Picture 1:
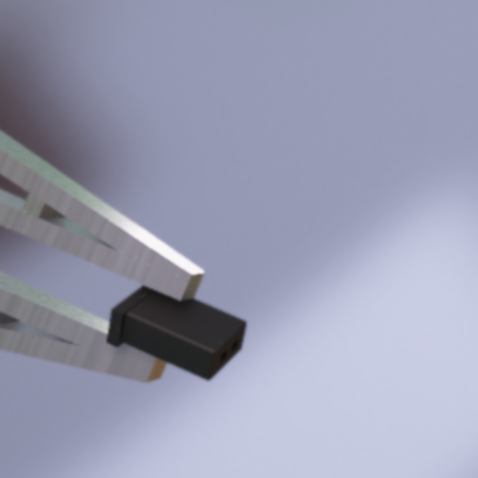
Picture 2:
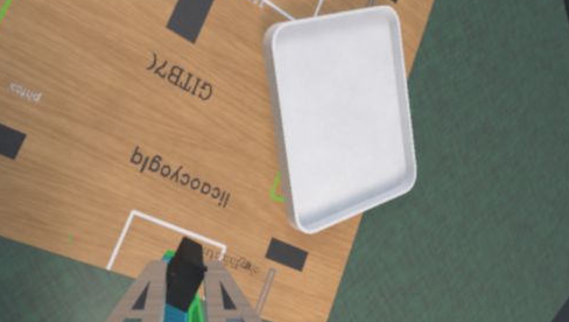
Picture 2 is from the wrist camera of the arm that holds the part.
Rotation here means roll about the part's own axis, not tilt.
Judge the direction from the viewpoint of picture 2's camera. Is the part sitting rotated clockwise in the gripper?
yes

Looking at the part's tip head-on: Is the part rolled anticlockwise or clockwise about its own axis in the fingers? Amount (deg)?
anticlockwise, 26°

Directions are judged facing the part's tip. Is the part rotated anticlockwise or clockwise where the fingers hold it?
anticlockwise

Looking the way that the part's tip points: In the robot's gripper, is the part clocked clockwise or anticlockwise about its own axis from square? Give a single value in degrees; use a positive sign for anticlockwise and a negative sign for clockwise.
-26
